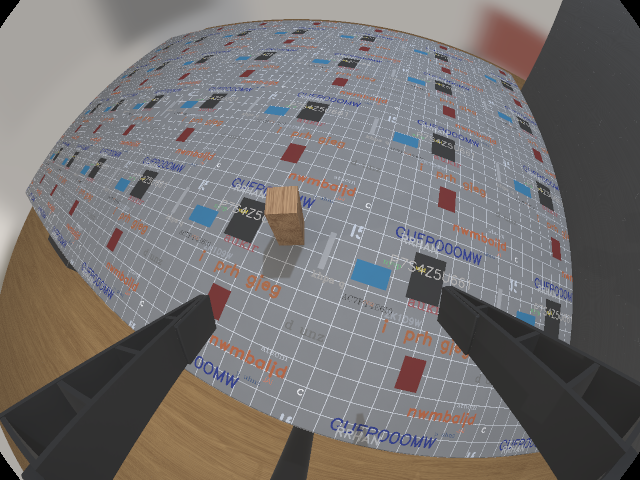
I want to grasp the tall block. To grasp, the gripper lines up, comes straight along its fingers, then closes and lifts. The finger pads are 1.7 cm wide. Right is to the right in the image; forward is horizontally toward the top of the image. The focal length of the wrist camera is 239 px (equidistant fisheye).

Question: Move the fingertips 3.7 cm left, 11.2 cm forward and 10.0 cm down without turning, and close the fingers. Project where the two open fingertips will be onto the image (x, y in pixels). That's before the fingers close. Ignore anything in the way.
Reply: [239, 210] and [339, 205]

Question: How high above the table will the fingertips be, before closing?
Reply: 4.3 cm

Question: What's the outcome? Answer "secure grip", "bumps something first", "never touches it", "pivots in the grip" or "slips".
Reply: secure grip

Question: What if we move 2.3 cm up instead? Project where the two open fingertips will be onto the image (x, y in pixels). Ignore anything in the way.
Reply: [187, 303] and [464, 294]

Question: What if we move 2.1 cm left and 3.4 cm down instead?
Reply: [207, 316] and [379, 315]
